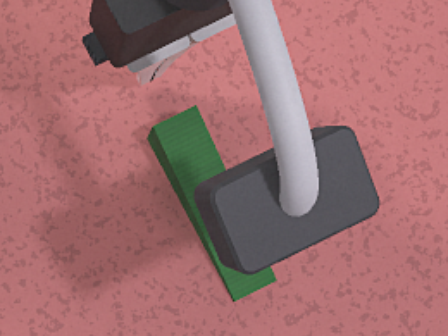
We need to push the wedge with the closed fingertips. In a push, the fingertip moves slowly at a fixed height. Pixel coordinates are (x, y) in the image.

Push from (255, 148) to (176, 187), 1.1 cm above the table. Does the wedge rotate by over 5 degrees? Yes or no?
Yes
